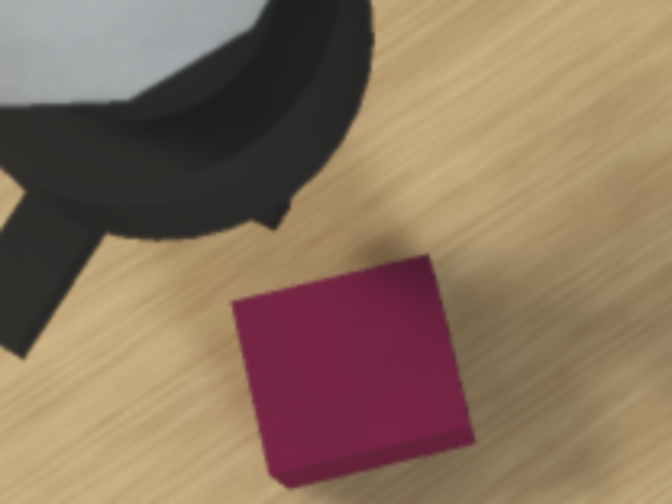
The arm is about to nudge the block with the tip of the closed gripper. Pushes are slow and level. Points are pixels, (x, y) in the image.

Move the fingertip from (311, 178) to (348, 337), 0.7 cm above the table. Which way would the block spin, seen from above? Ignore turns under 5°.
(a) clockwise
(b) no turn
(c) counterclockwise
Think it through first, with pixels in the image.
In the image, it goes mostly down.
The center of mass is at (357, 374). Projected to the push's height, it's at (361, 381).
The push's line passes through the center of mass.
Pushing down, through the center of mass, slides it with almost no turn.
Answer: b
